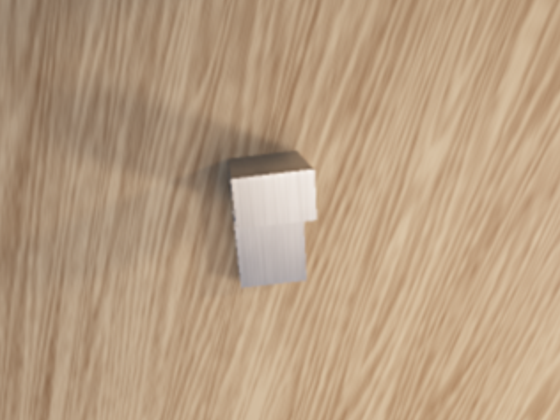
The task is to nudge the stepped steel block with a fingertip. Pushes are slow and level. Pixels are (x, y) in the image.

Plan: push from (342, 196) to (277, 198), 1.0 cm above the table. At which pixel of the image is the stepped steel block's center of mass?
(269, 204)

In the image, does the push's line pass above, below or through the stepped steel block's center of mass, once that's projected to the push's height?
Through it

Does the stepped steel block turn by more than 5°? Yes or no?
No
